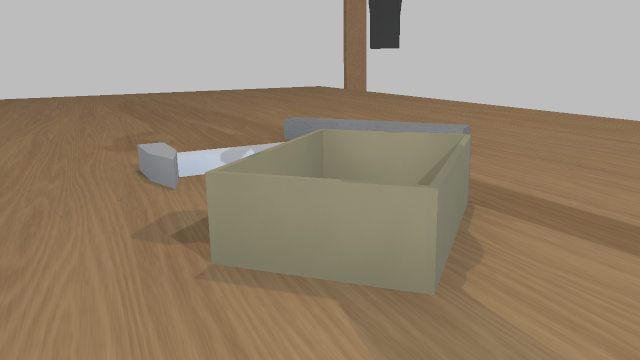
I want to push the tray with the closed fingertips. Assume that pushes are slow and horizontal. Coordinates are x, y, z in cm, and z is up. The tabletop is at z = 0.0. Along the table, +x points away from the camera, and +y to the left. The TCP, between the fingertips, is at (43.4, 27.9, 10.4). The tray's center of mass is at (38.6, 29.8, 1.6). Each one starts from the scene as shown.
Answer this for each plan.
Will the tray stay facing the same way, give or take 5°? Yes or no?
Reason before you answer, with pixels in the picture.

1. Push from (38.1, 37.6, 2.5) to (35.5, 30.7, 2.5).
Center of mass: (361, 200)
Path: (226, 190) to (348, 201)
Looking along the push, its line passes 3.2 cm right of the center of mass.
Pushing on the right turns it counterclockwise.
Answer: No

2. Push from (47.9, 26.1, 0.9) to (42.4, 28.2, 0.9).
Center of mass: (361, 200)
Path: (399, 176) to (380, 195)
Looking along the push, its line passes 0.1 cm left of the center of mass.
That leaves almost no lever to turn it.
Answer: Yes
